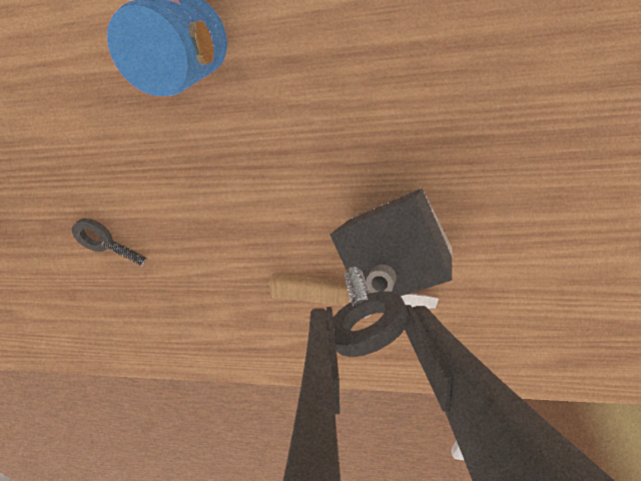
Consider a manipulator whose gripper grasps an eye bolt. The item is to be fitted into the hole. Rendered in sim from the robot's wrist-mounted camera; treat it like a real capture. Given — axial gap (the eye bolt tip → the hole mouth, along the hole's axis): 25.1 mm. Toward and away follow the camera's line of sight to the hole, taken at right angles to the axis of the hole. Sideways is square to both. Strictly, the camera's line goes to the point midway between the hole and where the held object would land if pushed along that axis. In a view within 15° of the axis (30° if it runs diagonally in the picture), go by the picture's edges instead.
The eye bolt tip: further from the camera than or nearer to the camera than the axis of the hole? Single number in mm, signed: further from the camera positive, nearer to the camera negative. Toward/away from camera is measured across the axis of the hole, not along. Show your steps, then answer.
Tip at [353, 275], hole at [379, 283]
Gap along the axis ≈ 25.1 mm
Pushed straight in, it lands at [366, 257]
Its miss has a component of 15.5 px nearer to the camera
Scale that way ≈ 1.86 px/mm
Offset = 15.5 / 1.86 = 8.3 mm
Answer: -8.3
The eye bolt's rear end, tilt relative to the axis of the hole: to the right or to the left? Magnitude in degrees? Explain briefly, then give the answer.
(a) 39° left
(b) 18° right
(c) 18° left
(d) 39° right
Tip at [353, 275]
50 mm back along its center line: [371, 338]
If it were straight, that would be at [312, 332]
The difference has a component of 54.3 px to the right
At about 3.44 px/mm, that's 54.3 / 3.44 = 15.8 mm
Its rear end leans asin(15.8 / 50) = 18° that way, so its tip points to the left
Answer: b
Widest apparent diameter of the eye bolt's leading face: 18 px
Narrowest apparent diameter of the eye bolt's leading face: 17 px
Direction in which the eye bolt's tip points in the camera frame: [-0.01, -0.28, 0.96]
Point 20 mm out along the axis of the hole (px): [371, 300]
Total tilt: 20°
